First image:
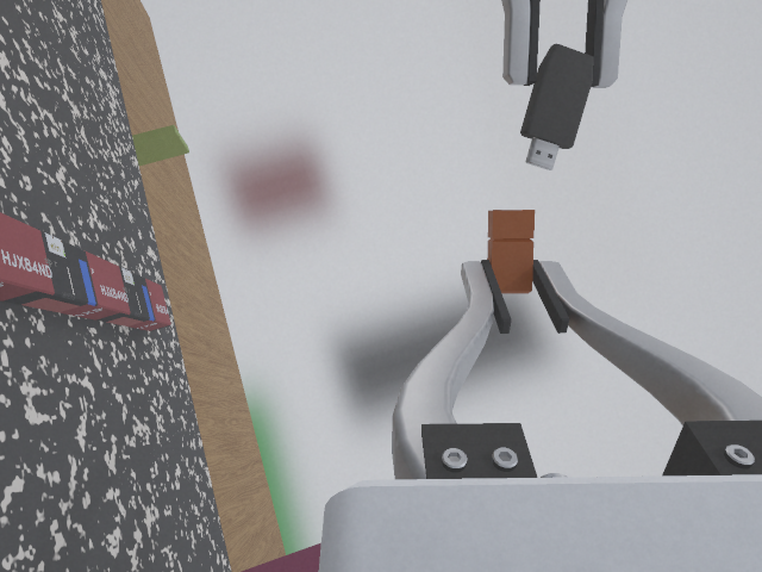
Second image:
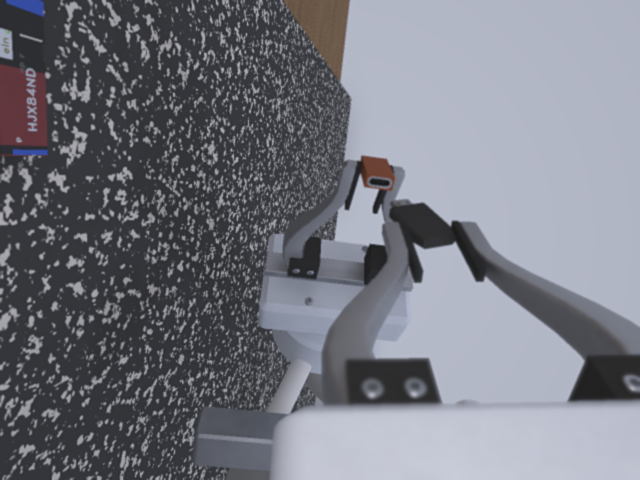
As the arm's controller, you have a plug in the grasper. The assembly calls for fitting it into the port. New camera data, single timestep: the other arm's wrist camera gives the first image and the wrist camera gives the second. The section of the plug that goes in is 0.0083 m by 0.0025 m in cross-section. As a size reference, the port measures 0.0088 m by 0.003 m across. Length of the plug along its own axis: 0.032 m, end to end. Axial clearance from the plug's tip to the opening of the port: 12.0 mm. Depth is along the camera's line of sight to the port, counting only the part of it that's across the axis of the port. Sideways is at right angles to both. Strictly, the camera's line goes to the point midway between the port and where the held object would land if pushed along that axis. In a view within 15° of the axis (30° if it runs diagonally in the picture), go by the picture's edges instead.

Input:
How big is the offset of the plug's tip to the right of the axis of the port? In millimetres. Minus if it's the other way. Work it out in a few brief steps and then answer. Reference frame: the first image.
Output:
Tip at [538, 166], port at [511, 210]
Gap along the axis ≈ 12.0 mm
Pushed straight in, it lands at [537, 209]
Its miss has a component of 26.1 px right
Scale that way ≈ 3.63 px/mm
Offset = 26.1 / 3.63 = 7.2 mm
Answer: +7.2
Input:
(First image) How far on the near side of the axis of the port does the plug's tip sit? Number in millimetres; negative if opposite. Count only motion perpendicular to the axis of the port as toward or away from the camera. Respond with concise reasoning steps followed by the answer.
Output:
The first image: tip at [538, 166], port at [511, 210]
The second image: tip at [399, 202], port at [379, 182]
Let g be the gap along the axis, d the offset away from the first image's camera, and s the offset to the right in the first image
s ≈ 7.2 mm
In the first image it looks 12.0 mm out along the axis: 1.0 g = 12.0
In the second image it looks 4.6 mm across the axis (right is positive): 0.72 d + 0.7 s = 4.6
Solving: g = 12.0 mm, d = -0.6 mm
Answer: +0.6
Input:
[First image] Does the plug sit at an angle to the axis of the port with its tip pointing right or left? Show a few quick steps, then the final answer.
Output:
Tip at [538, 166]
30 mm back along its center line: [570, 58]
If it were straight, that would be at [542, 53]
The difference has a component of 28.2 px right
At about 3.86 px/mm, that's 28.2 / 3.86 = 7.3 mm
Its rear end leans asin(7.3 / 30) = 14° that way, so its tip points left
Answer: left
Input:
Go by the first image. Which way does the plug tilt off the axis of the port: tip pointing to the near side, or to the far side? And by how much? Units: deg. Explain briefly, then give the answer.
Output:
If it were straight, the plug would be seen about 94° from end-on
It's seen about 100° from end-on
Its rear end leans 100 - 94 = 6° to the far side, so its tip points to the near side
Answer: 6 degrees to the near side
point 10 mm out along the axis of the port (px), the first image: [512, 174]
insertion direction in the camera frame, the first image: [0.00, 0.99, 0.14]
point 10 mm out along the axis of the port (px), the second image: [383, 192]
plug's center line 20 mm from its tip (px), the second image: [422, 225]
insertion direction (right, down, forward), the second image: [-0.03, -0.49, 0.87]
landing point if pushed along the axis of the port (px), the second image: [394, 190]
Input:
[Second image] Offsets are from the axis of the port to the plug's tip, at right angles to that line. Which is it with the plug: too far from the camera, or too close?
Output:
Too far from the camera, 5.7 mm.
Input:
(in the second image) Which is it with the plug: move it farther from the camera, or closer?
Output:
Move it closer to the camera, 5.7 mm.
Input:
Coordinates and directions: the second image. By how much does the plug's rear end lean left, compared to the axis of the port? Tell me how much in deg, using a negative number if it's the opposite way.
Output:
-13
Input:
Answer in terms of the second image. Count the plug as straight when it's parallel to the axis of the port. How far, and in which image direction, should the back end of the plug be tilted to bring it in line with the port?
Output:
13° to the left
